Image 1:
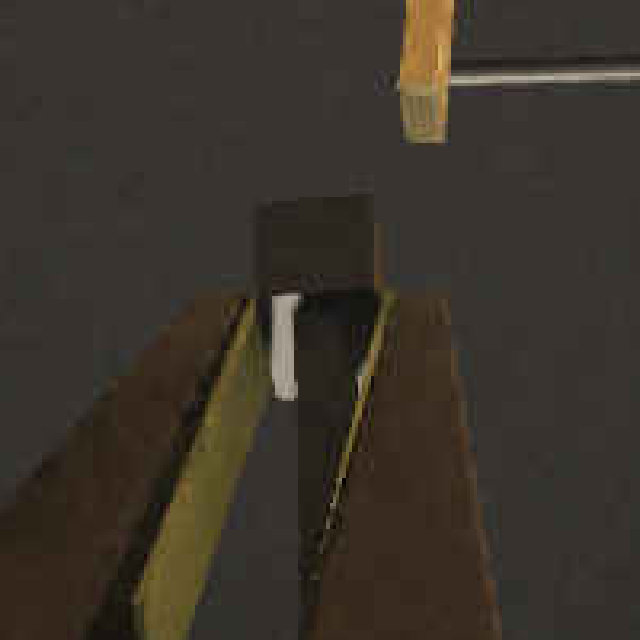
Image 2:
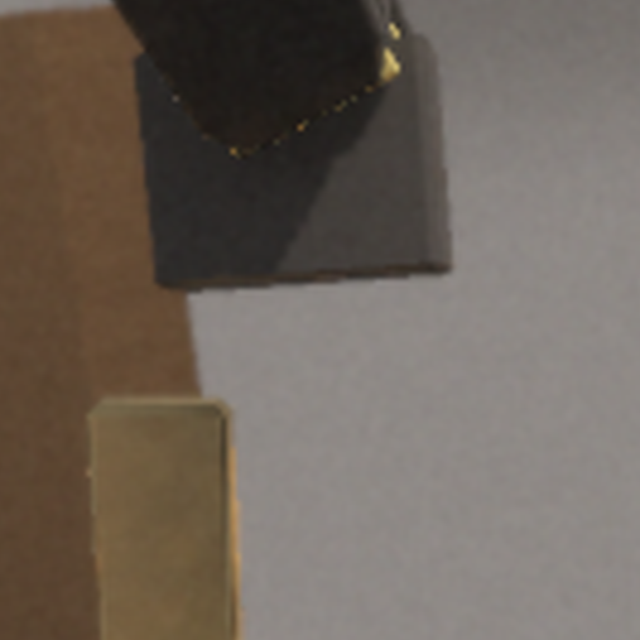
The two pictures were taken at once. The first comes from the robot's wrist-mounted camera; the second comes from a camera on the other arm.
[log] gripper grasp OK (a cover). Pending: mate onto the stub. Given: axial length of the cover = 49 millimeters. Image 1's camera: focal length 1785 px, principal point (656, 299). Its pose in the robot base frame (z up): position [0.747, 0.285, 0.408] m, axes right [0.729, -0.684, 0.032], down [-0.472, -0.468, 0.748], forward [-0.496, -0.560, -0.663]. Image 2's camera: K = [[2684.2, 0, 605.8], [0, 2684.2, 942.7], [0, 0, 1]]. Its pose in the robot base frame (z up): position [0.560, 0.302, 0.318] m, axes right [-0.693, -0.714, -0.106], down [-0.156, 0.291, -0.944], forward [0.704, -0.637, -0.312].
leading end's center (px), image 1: (323, 249)
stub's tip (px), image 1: (421, 119)
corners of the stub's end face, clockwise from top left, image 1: (404, 94), (432, 94), (438, 143), (411, 143)
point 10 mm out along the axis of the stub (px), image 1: (413, 220)
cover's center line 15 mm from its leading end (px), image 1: (327, 400)
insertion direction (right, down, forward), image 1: [-0.02, -0.81, 0.58]
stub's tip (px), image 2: (159, 400)
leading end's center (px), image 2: (309, 281)
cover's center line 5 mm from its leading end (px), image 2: (299, 167)
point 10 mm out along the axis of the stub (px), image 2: (148, 188)
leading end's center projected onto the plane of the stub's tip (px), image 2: (314, 424)
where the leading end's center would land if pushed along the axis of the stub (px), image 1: (330, 187)

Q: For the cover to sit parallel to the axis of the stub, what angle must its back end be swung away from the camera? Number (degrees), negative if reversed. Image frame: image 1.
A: +5

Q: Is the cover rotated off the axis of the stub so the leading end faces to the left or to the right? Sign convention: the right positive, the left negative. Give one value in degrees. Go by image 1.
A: -6

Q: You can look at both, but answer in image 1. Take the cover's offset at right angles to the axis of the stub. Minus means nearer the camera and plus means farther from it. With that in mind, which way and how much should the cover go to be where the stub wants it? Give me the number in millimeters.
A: -10 mm

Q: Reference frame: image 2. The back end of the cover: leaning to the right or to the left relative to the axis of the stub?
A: left
